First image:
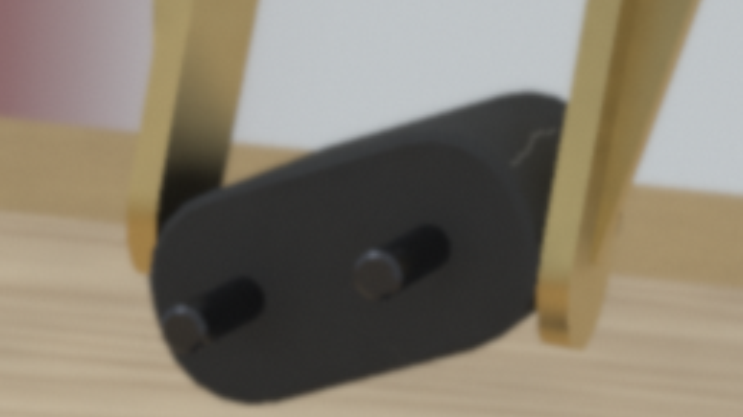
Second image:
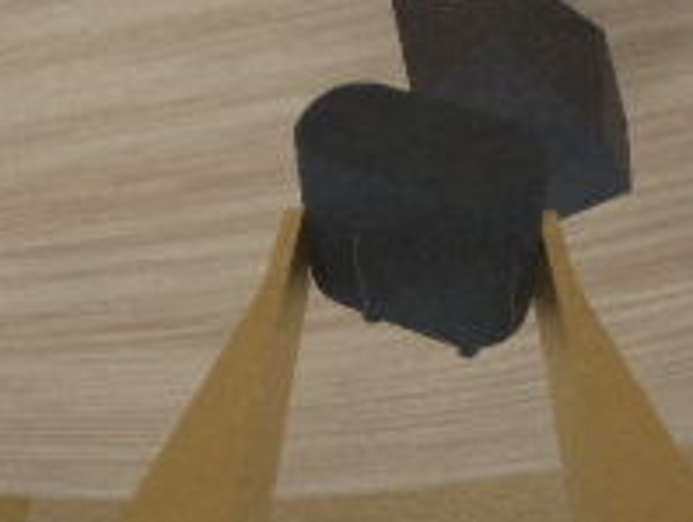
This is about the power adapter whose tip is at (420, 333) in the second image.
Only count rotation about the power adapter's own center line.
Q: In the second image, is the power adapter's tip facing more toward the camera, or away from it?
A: Away
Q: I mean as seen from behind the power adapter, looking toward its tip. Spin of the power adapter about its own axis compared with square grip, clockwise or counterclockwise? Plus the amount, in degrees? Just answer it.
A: Clockwise, 24°
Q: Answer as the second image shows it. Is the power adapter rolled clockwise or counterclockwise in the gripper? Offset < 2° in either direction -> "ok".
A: Clockwise
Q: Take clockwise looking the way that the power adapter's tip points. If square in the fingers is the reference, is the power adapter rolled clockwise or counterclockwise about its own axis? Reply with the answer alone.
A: Clockwise
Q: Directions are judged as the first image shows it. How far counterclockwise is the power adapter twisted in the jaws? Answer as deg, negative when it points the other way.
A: +24
